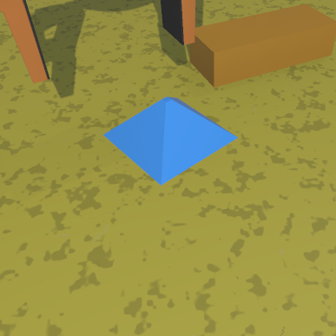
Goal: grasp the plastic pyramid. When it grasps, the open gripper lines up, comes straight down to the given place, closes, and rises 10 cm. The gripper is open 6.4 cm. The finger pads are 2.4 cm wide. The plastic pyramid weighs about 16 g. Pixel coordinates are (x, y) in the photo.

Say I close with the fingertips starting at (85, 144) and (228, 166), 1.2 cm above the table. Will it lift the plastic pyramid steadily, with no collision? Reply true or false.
false
